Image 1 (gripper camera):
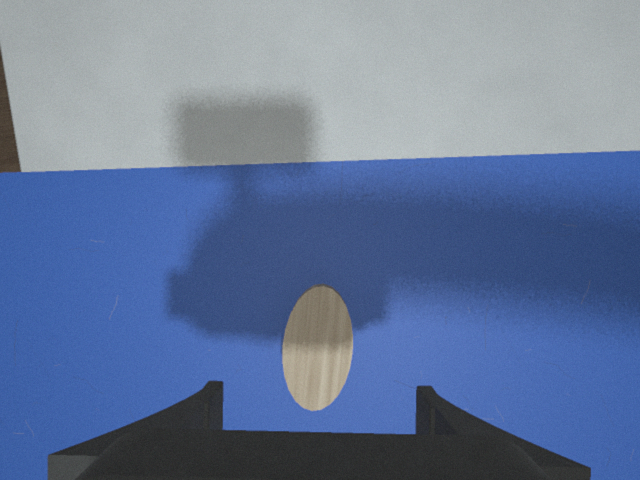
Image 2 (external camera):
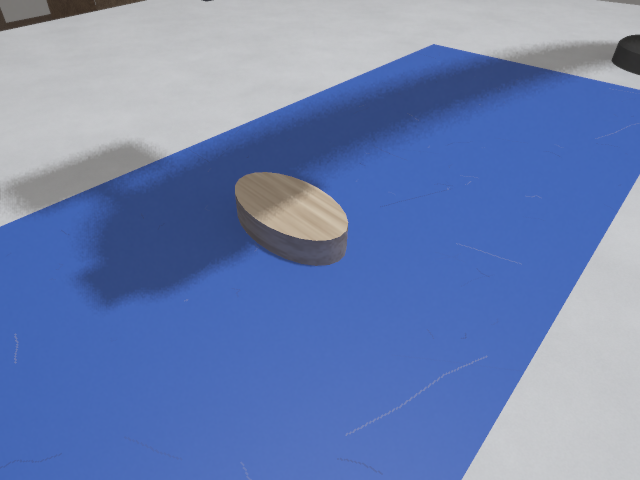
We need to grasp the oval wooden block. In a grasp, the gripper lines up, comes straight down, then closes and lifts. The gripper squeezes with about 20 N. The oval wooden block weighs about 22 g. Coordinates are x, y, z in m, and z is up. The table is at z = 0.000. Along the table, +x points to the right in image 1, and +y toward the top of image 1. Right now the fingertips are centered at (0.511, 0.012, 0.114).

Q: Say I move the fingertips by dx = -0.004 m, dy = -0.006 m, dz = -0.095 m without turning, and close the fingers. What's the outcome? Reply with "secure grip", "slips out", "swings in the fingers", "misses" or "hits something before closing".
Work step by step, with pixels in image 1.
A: Open fingertips: (254, 354) and (374, 356)
Their height above the table: 0.018 m
Way in: clear.
Between the pads: nothing. They close 0.003 m short of it.
Answer: misses

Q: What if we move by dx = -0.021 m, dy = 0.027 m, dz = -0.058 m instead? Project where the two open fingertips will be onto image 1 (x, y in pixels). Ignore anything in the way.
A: (207, 306) and (347, 309)

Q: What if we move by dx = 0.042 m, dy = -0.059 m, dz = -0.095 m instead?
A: (333, 443) and (452, 446)

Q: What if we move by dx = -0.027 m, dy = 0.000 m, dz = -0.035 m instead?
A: (181, 376) and (338, 379)

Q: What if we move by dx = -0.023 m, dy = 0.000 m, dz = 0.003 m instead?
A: (158, 409) and (353, 414)
